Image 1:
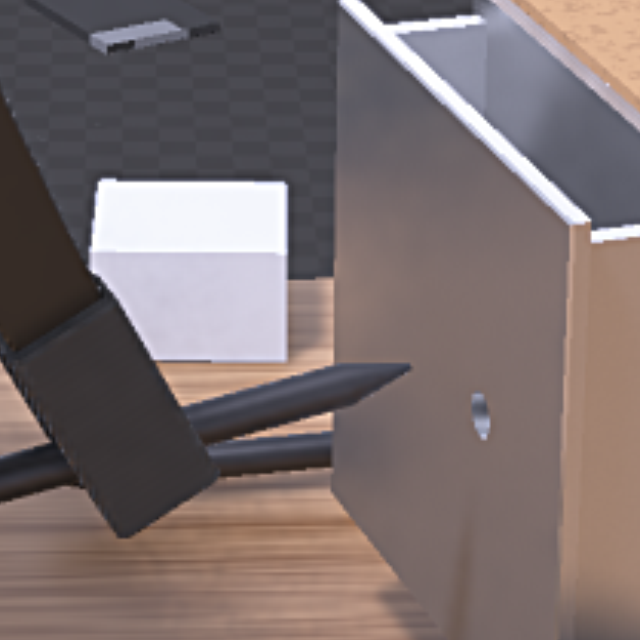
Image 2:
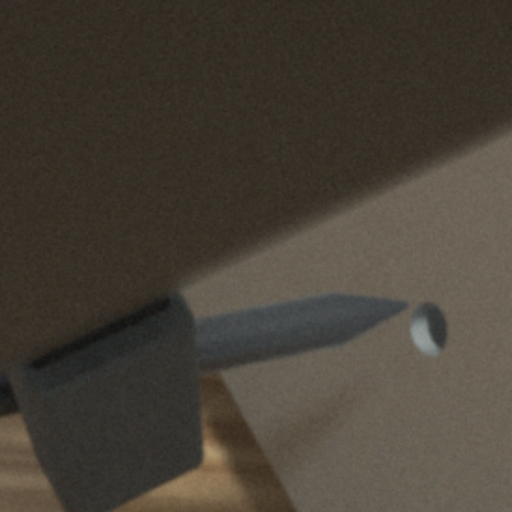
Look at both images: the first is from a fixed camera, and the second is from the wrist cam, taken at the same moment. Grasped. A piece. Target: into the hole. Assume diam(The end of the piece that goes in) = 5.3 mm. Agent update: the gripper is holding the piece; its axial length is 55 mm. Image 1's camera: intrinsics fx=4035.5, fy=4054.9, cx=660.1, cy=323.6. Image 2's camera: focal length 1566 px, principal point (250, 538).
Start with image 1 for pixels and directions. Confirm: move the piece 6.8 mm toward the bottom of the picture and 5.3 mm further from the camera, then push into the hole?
No. Tilt the piece's back end 7° toward the top of the picture and 10° nearer to the camera, pivoting on its leading end. Then make that move, and slide it straight in.
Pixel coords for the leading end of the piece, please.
(410, 366)
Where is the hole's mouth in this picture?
(480, 414)
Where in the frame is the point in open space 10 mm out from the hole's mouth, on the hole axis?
(403, 425)
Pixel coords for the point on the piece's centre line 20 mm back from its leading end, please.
(248, 411)
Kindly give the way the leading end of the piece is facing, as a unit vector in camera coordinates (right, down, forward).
[0.94, -0.26, 0.22]
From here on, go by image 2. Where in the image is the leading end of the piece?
(406, 304)
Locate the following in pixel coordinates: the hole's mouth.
(429, 328)
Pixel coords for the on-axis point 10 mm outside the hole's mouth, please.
(359, 342)
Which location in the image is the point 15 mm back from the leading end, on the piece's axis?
(272, 331)
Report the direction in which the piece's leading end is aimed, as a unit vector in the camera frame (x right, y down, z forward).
[0.90, -0.23, 0.38]
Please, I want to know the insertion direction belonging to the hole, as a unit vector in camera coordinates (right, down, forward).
[0.79, -0.22, 0.57]
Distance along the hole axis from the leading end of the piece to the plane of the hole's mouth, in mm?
9.9 mm
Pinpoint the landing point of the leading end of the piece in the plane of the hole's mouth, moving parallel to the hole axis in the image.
(477, 291)
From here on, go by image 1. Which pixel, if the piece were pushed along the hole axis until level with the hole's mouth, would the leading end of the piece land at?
(487, 355)
